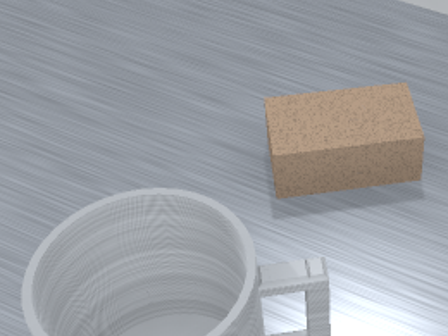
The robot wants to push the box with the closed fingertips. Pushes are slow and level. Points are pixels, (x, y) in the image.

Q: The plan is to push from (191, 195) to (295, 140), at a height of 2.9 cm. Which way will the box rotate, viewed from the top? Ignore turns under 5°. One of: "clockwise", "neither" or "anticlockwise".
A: neither
